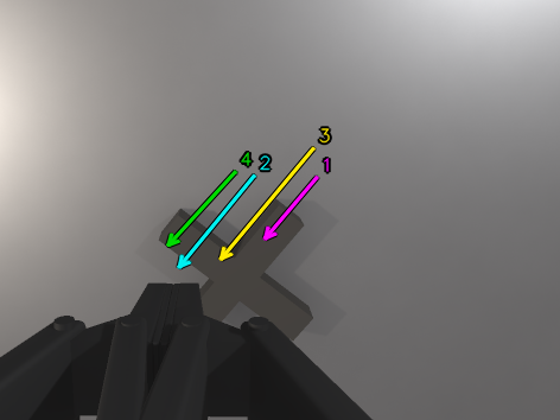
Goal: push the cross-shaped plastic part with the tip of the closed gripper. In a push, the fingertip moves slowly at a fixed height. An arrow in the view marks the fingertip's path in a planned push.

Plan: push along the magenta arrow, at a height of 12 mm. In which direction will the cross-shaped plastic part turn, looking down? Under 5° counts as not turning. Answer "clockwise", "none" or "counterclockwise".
none
